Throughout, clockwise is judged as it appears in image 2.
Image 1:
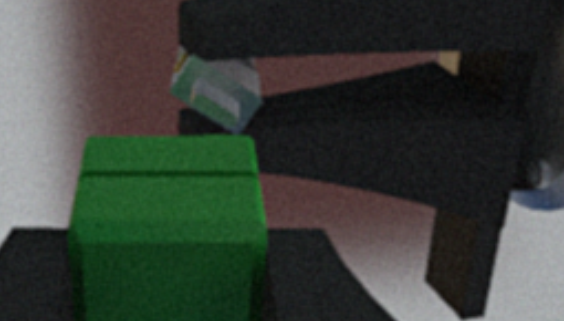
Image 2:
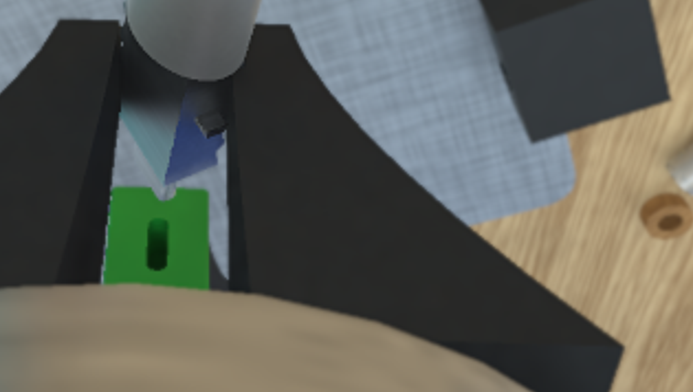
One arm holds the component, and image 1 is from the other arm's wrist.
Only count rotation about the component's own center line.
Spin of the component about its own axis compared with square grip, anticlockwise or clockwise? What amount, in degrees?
31° anticlockwise
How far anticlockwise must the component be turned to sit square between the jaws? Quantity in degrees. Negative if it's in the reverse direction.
-31
